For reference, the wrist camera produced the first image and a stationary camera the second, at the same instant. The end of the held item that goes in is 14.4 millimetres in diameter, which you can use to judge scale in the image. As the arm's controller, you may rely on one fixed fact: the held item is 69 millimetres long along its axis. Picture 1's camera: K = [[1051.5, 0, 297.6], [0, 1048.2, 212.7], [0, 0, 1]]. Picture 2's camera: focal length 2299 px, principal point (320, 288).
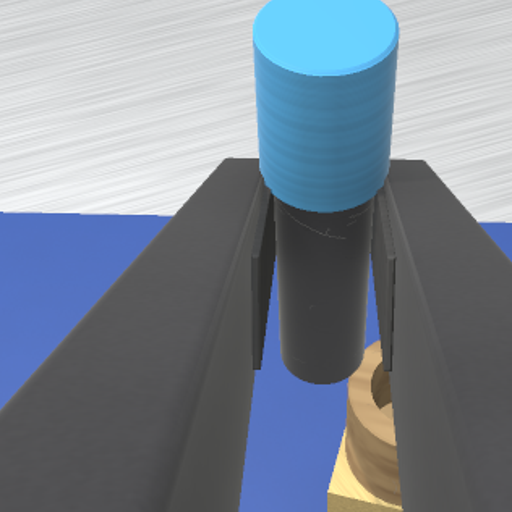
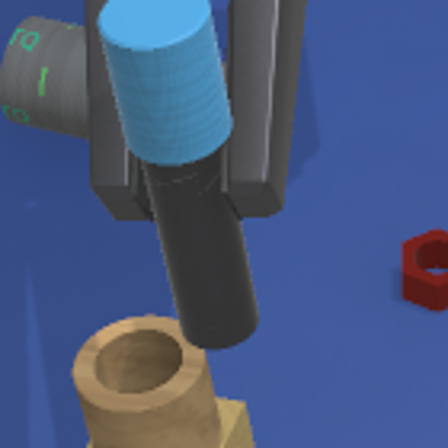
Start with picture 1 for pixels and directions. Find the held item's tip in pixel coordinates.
(322, 349)

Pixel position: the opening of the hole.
(417, 387)

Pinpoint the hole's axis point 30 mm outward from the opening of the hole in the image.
(431, 282)

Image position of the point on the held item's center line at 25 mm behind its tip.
(323, 255)

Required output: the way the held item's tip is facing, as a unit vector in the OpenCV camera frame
[0.01, 0.67, 0.74]

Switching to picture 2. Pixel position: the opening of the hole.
(138, 361)

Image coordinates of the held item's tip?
(219, 321)

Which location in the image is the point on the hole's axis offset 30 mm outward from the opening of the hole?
(107, 241)

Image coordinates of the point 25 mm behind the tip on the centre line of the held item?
(197, 218)

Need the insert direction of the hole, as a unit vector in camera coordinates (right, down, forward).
[0.12, 0.72, 0.68]

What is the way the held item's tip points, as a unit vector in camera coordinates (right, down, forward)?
[0.12, 0.72, 0.68]

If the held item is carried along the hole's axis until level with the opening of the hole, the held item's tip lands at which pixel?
(228, 362)

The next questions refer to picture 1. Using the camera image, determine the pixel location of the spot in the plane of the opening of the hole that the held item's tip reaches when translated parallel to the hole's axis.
(321, 382)

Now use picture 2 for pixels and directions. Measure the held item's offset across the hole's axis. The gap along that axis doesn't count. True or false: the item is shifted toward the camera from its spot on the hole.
True

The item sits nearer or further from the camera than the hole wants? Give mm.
Nearer, 5.7 mm.
